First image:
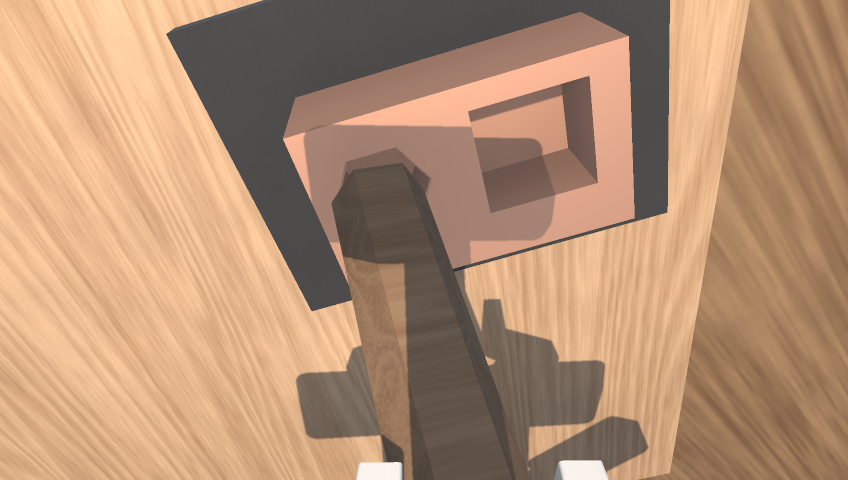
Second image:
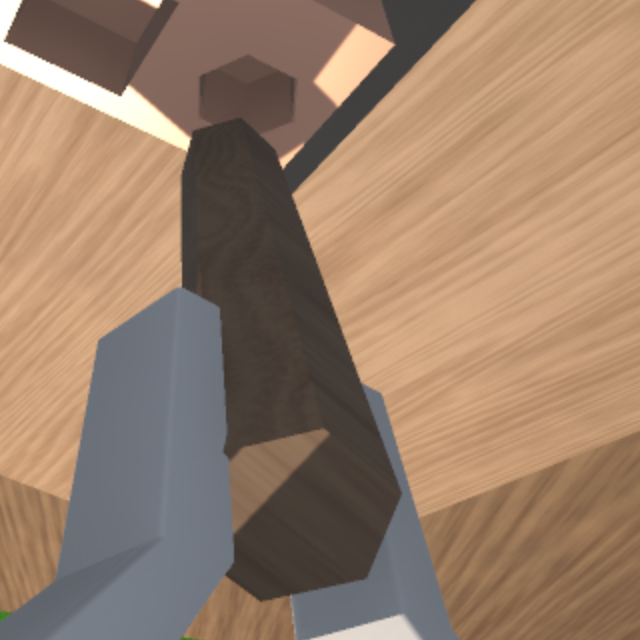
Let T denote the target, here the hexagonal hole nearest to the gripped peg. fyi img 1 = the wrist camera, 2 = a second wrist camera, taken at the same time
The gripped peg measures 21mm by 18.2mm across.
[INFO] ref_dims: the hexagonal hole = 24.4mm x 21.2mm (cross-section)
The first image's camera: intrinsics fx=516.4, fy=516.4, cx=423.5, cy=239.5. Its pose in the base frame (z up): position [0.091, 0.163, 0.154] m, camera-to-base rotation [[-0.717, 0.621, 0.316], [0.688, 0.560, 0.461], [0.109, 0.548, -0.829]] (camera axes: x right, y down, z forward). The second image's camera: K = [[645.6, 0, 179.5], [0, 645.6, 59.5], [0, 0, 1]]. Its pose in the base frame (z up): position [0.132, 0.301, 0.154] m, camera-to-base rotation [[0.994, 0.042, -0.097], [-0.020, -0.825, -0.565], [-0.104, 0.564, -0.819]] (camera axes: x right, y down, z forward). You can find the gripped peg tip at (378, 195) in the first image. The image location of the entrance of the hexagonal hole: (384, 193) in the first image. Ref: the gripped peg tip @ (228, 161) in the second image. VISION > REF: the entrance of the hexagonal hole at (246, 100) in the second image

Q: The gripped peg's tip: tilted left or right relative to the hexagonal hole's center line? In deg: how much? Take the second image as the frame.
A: 6° left

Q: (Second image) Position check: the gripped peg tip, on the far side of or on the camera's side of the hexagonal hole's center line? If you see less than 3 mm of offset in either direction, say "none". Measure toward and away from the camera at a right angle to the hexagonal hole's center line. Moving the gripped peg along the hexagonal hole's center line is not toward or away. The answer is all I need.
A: far side

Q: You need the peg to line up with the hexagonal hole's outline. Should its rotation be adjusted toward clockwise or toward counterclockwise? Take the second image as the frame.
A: It should be adjusted toward counterclockwise.

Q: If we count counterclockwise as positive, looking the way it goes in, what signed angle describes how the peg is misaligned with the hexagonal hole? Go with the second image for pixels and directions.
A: -15°

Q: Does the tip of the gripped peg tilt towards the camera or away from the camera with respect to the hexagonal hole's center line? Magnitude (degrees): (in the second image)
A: 20° away
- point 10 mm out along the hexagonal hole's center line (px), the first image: (386, 213)
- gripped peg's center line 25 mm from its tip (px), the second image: (238, 218)
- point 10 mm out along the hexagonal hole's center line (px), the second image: (245, 129)
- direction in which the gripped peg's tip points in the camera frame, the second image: [0.00, -0.25, 0.97]
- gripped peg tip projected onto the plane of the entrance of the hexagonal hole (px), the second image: (230, 120)
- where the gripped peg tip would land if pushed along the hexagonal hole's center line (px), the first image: (376, 168)

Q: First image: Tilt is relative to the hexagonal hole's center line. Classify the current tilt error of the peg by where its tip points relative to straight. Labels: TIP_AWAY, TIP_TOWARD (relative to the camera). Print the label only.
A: TIP_TOWARD

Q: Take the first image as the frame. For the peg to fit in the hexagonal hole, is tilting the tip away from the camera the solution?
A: Yes
